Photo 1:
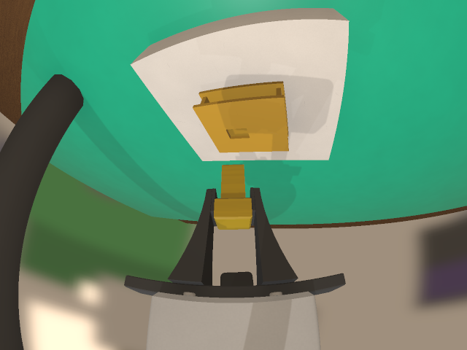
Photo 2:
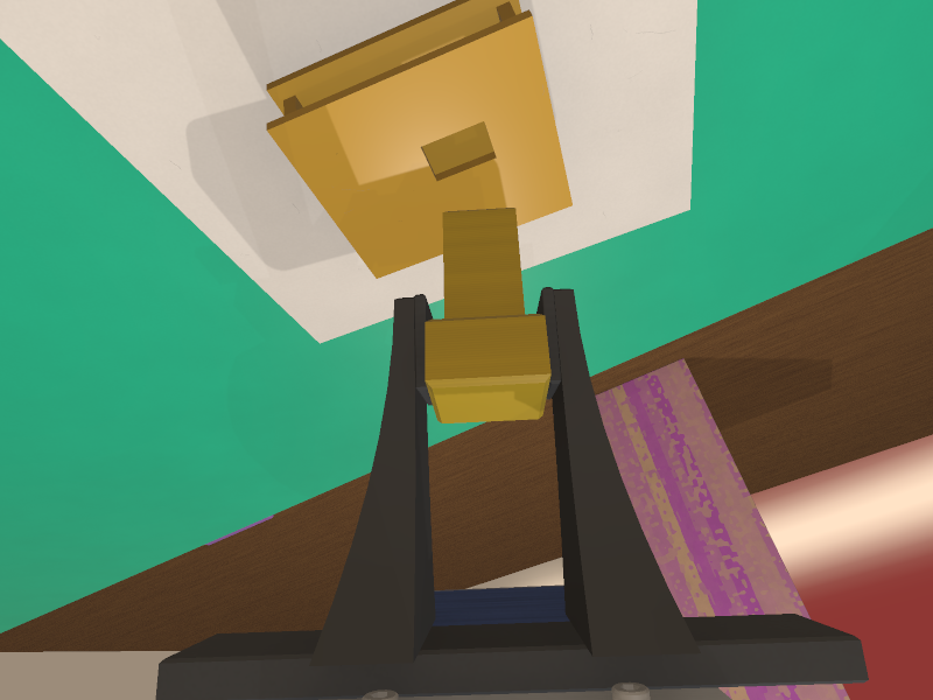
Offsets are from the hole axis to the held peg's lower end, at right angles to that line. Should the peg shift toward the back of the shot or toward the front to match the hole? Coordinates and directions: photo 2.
Toward the back

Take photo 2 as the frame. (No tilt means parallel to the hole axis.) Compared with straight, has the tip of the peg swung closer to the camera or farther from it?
closer

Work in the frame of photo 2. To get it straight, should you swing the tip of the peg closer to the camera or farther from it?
farther

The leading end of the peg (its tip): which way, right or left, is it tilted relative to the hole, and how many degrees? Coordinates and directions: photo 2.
Right, 11°

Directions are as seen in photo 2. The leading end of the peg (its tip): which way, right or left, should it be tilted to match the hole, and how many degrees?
Left, 11°

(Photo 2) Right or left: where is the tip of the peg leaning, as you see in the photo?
right

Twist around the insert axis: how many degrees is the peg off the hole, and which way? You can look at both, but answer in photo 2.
14°, clockwise

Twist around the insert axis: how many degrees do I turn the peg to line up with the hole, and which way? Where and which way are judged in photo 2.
14°, counterclockwise
